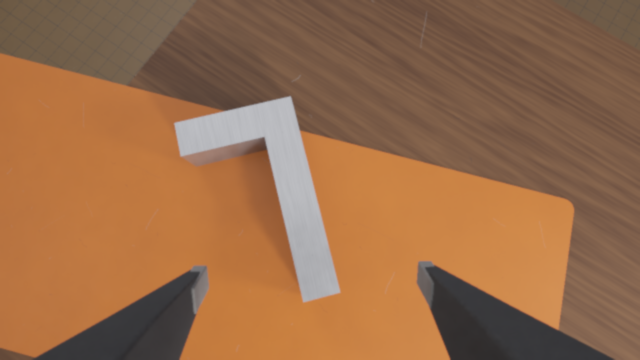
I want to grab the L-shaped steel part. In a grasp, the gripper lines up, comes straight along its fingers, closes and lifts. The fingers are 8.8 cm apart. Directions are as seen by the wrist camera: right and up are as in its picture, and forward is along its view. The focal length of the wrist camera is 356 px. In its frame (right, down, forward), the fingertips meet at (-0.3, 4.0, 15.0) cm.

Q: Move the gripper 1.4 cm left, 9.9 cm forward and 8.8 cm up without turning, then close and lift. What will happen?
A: The fingers miss it, and close on air.

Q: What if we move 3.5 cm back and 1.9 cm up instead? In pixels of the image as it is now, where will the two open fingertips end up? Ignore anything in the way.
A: (174, 247) and (446, 242)

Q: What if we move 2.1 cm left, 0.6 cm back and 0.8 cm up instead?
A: (151, 259) and (368, 255)

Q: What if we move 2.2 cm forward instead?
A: (222, 264) and (404, 260)

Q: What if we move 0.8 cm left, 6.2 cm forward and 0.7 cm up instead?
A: (228, 237) and (375, 234)

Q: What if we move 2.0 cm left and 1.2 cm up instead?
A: (160, 247) and (369, 243)

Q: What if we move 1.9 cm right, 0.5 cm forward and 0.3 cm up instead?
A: (255, 266) and (456, 262)
